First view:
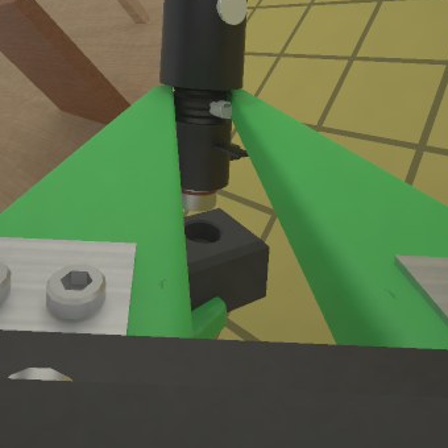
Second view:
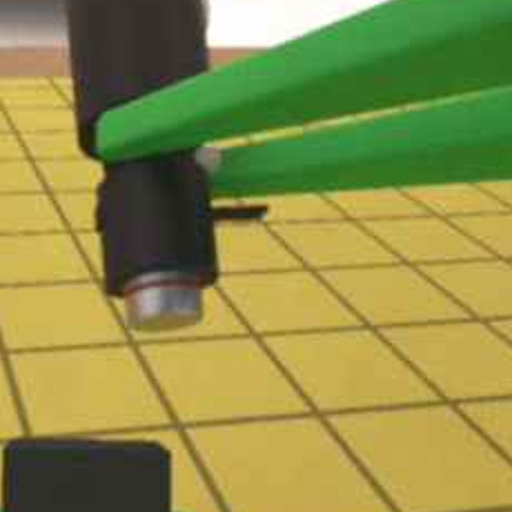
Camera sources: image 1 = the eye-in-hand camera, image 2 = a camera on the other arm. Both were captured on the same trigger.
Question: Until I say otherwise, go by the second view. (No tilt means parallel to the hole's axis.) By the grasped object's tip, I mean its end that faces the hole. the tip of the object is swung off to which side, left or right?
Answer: right

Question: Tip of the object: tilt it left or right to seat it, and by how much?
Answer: Left by 5.5°

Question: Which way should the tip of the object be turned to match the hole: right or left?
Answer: Left

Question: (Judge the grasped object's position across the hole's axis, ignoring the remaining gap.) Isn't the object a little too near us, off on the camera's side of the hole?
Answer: Yes

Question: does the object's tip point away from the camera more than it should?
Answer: no

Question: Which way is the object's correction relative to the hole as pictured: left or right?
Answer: Left

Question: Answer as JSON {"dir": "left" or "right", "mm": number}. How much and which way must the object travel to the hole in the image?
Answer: {"dir": "left", "mm": 16.0}

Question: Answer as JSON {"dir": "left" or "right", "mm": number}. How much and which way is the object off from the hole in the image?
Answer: {"dir": "right", "mm": 16.0}
